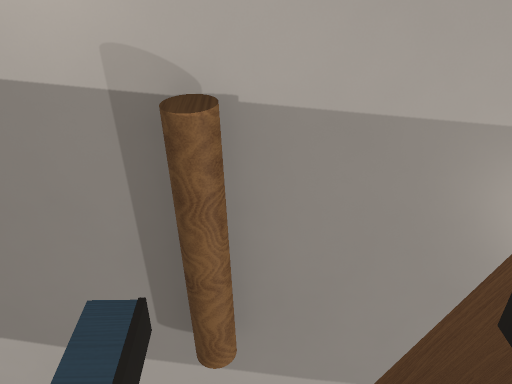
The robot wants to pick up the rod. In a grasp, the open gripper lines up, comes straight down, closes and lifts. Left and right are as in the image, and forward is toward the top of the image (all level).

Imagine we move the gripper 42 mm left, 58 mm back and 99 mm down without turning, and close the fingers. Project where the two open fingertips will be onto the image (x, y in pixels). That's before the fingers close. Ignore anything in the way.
(120, 247) and (289, 245)

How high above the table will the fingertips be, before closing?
12 mm

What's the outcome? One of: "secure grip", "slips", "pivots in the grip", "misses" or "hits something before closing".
secure grip
